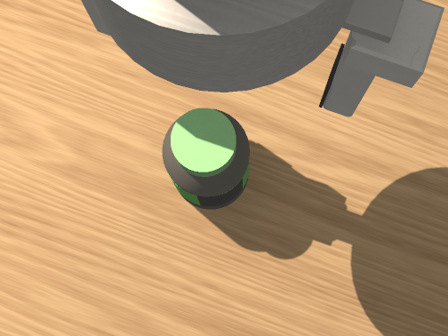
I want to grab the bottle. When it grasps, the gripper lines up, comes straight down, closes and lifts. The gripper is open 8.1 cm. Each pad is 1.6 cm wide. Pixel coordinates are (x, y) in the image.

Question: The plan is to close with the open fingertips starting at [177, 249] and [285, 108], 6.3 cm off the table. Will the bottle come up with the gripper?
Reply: No.
